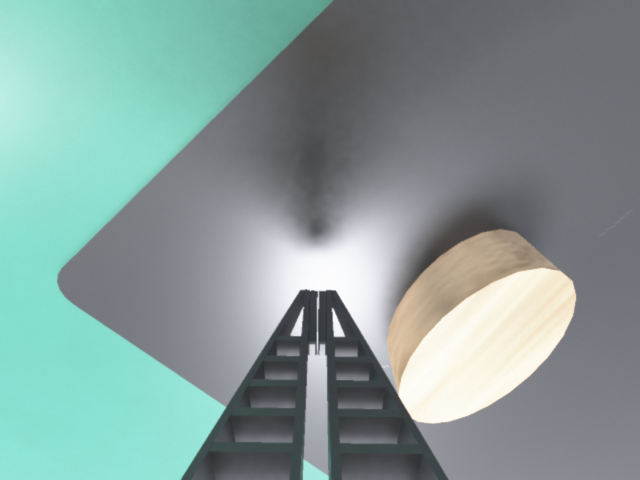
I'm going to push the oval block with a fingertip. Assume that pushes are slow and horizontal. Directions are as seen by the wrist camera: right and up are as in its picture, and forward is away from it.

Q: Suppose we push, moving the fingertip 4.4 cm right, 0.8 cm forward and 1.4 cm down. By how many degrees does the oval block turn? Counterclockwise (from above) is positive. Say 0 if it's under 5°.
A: 0
